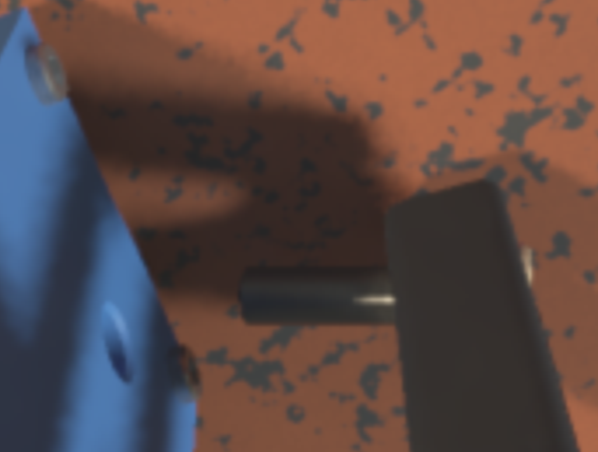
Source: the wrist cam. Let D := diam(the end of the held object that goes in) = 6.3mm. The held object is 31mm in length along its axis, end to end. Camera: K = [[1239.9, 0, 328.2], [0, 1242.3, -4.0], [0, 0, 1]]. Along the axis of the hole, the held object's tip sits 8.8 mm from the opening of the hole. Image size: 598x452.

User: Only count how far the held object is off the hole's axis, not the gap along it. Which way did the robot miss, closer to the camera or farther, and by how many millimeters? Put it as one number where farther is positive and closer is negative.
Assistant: +20 mm
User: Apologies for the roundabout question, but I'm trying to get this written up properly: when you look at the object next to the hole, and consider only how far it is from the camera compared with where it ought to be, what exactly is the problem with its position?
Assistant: It's too far from the camera
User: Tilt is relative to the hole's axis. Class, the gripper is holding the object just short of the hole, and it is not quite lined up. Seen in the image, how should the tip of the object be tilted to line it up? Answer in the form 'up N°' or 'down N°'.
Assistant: down 17°
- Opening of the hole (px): [118, 342]
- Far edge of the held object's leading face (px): [250, 294]
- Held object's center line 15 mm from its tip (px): [378, 295]
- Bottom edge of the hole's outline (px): [127, 377]
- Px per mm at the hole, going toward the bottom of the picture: 10.8
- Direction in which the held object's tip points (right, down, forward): [-0.98, 0.05, 0.18]
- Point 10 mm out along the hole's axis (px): [217, 310]
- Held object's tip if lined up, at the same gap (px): [205, 314]
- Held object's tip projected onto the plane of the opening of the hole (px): [170, 319]
